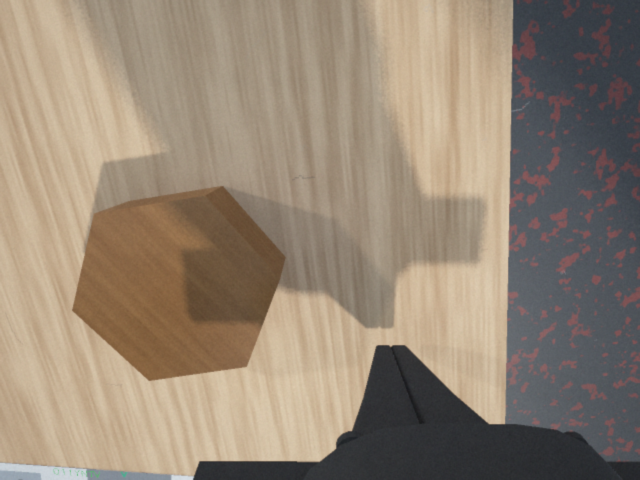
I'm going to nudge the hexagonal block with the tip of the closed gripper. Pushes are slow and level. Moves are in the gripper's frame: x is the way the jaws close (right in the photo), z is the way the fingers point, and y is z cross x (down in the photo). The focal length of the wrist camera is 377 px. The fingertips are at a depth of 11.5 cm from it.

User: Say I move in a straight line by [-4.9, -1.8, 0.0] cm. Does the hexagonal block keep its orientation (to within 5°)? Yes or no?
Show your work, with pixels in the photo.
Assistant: The push goes from [390, 349] to [225, 293].
In the photo, it goes mostly left.
The center of mass is at [186, 281].
The push's line passes through the center of mass.
Pushing left, through the center of mass, slides it with almost no turn.
Answer: Yes

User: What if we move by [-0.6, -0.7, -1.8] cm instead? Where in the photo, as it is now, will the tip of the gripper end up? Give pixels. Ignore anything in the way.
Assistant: [382, 364]
